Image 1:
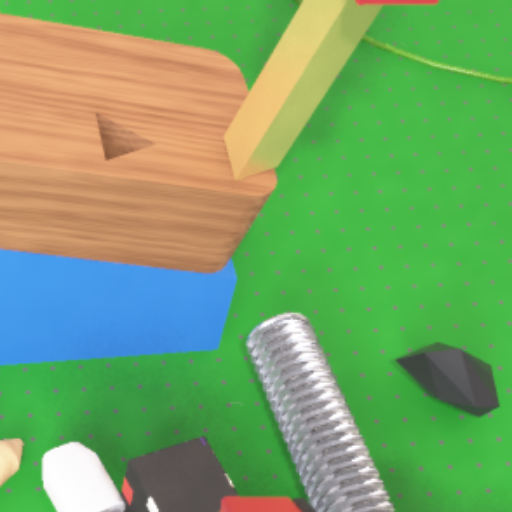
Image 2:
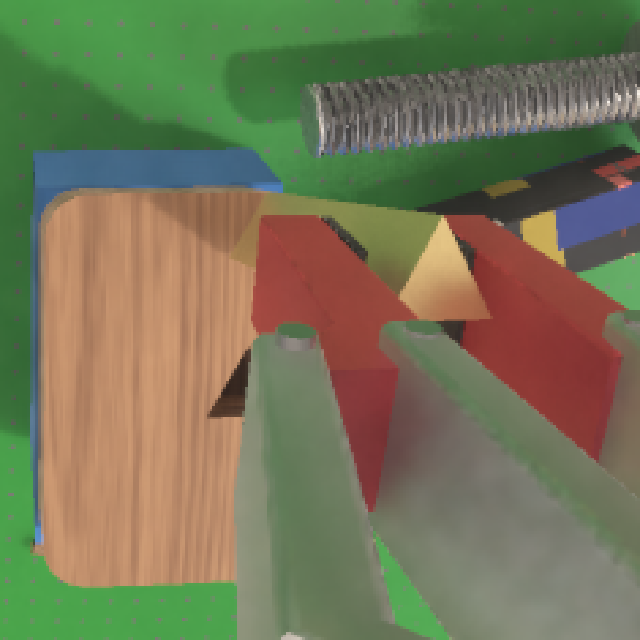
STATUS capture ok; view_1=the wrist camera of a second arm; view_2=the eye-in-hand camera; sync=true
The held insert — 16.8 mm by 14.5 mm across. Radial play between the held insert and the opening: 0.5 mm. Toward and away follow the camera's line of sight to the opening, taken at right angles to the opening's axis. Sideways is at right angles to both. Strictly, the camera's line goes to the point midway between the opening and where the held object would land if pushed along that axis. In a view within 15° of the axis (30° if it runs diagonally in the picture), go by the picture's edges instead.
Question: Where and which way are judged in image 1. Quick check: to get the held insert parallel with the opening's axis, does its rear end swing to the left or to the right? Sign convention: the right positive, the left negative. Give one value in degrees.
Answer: -1
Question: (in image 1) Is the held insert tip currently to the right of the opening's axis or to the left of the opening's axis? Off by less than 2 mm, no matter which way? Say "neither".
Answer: Right
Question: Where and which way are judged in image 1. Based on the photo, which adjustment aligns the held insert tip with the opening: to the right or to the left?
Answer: Left
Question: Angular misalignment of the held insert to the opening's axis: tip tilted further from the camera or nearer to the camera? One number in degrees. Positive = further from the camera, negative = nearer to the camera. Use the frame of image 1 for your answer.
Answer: 1
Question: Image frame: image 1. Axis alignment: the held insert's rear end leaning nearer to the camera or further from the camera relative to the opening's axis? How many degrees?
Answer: 1° nearer
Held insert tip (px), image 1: (245, 161)
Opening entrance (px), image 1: (119, 138)
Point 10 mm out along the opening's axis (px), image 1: (133, 109)
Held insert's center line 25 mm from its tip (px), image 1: (290, 89)
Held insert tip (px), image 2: (266, 235)
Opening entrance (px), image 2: (247, 393)
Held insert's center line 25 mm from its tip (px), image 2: (299, 245)
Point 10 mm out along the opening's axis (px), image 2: (257, 403)
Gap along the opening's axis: 2 mm
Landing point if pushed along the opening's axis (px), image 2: (264, 235)
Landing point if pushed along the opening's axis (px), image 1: (243, 165)
